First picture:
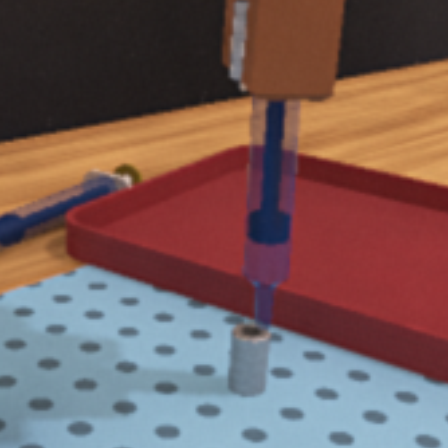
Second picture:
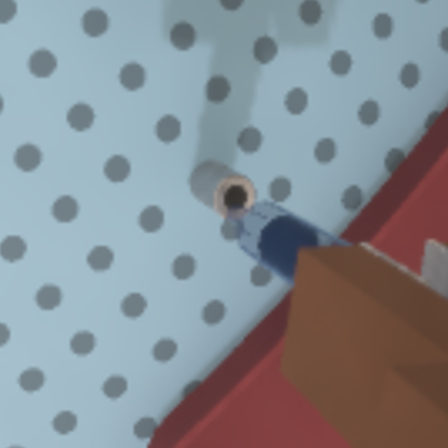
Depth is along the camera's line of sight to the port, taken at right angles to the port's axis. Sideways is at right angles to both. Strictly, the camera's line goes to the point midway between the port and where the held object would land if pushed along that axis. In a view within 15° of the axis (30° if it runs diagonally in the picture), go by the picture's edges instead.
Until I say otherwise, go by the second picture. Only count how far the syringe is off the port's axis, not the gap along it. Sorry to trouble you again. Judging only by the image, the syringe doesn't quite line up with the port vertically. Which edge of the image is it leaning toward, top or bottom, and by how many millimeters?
Bottom, 3 mm
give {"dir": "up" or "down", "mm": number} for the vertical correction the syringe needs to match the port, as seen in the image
{"dir": "up", "mm": 3}
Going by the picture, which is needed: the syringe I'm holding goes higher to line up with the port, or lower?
higher
